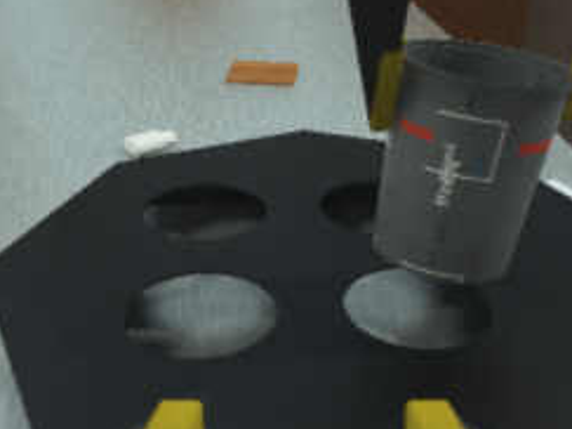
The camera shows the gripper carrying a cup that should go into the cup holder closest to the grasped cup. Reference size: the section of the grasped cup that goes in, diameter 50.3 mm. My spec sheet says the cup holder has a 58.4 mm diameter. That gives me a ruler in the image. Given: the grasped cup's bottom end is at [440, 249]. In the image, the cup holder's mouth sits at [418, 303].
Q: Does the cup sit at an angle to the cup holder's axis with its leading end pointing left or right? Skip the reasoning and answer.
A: Left
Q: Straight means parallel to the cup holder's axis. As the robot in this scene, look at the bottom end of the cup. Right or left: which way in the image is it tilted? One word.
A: left
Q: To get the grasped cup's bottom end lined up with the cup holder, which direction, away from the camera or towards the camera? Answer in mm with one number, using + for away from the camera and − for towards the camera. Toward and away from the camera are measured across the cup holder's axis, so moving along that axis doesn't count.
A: -2
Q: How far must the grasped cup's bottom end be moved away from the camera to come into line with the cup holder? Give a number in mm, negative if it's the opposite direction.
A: -2
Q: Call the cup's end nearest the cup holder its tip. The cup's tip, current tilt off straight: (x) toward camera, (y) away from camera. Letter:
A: x
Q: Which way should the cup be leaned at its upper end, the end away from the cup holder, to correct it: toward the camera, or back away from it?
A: Toward the camera
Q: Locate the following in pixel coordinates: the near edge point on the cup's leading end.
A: [436, 280]
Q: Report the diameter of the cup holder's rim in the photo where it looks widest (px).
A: 151
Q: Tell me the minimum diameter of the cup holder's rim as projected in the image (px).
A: 82
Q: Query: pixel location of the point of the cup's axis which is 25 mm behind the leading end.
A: [455, 185]
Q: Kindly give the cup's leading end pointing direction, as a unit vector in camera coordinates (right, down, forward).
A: [-0.11, 0.83, 0.55]
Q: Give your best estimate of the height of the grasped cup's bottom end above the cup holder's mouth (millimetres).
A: 24
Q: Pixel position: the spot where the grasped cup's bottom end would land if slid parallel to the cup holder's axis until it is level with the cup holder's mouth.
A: [432, 302]
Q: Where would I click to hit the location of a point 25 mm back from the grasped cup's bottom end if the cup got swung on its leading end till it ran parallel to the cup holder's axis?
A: [449, 187]
